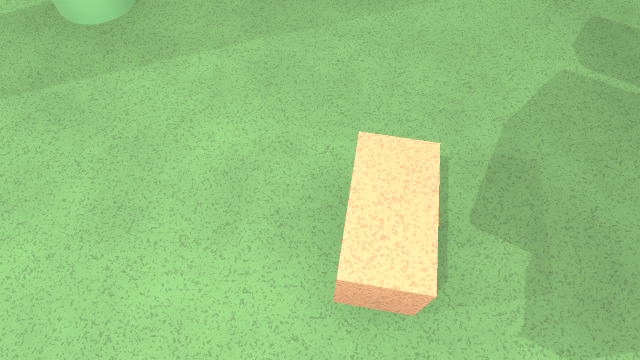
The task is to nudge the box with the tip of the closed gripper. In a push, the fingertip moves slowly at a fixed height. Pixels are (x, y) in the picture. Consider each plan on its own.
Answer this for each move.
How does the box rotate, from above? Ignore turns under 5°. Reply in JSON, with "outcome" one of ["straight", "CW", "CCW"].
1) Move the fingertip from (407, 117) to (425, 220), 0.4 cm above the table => {"outcome": "CW"}
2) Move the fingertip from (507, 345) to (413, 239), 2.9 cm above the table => {"outcome": "CW"}
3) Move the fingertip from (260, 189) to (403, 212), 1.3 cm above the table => {"outcome": "CW"}
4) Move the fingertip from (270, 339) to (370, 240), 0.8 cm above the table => {"outcome": "CCW"}
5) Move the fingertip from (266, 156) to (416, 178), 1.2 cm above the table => {"outcome": "CW"}
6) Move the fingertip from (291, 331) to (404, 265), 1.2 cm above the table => {"outcome": "CCW"}
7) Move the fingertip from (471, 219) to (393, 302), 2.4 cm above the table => {"outcome": "CW"}
